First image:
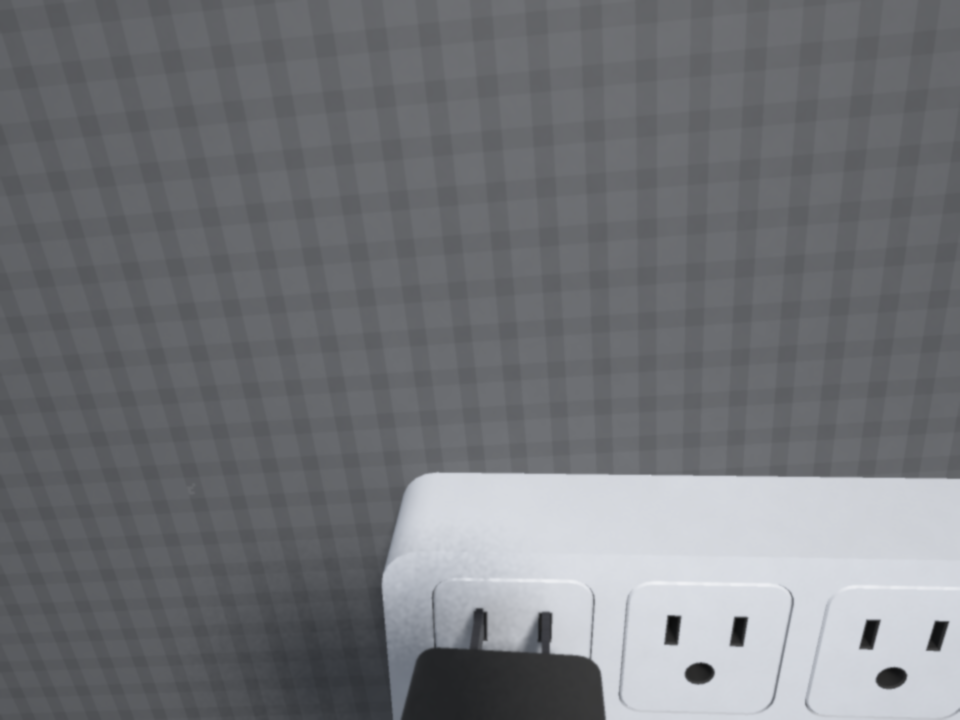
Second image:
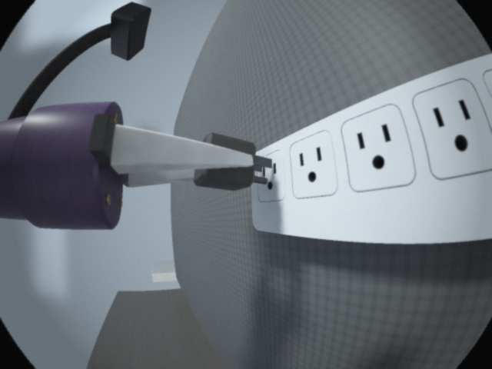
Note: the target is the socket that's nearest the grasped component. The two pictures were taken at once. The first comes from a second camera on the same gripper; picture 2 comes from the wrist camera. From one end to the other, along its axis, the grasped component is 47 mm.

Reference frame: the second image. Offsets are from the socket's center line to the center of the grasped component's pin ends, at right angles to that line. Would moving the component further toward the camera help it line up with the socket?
Yes
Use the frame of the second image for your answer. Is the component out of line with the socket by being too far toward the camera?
No
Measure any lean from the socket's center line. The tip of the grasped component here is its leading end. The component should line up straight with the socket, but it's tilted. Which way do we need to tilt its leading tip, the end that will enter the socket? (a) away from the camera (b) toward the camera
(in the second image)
a
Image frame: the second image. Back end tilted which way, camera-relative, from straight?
Away from the camera.
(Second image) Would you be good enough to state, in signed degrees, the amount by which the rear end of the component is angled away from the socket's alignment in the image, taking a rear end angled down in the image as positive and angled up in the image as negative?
-5.4°
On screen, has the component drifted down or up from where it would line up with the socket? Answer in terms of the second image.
Up
